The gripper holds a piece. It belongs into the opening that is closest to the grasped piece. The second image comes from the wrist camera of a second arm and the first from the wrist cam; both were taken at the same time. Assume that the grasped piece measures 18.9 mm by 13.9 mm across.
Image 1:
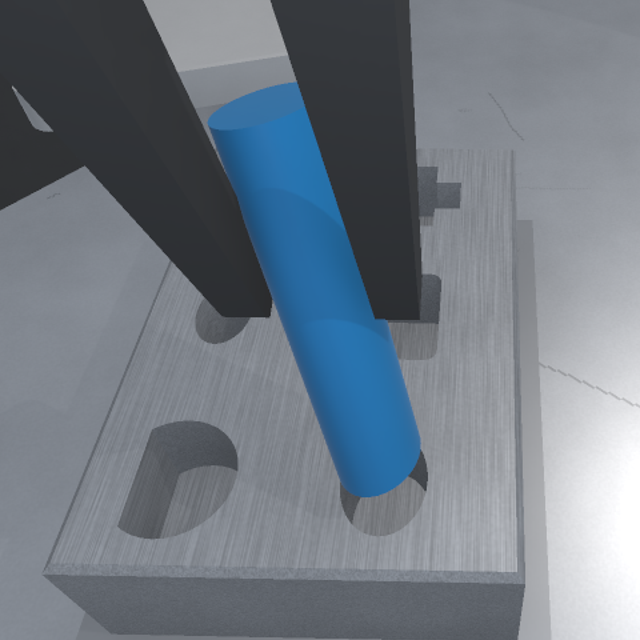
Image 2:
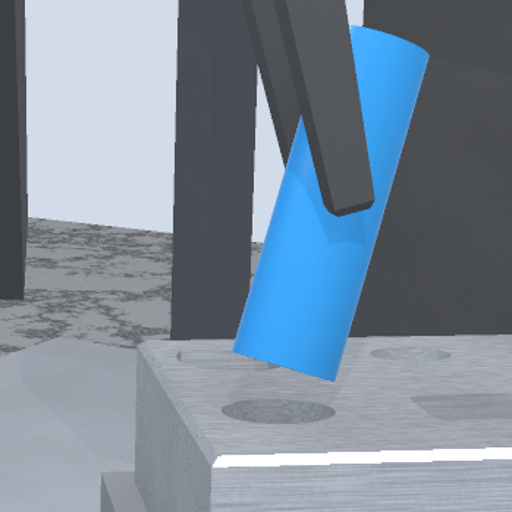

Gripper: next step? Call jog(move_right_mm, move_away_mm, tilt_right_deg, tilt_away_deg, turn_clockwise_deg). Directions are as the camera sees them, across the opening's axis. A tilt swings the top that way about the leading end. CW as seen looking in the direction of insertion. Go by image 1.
jog(-0.1, -0.6, 5, -20, 0)
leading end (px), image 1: [379, 454]
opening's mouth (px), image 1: [384, 480]
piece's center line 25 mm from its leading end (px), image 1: [339, 330]
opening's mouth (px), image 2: [278, 411]
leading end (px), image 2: [283, 366]
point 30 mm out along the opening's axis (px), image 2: [284, 242]
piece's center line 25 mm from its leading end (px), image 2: [323, 229]
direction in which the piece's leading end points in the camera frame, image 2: [-0.29, 0.96, -0.05]
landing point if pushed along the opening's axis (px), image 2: [281, 410]
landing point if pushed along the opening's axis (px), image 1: [384, 477]
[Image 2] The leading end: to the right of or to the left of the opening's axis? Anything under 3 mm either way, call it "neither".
neither
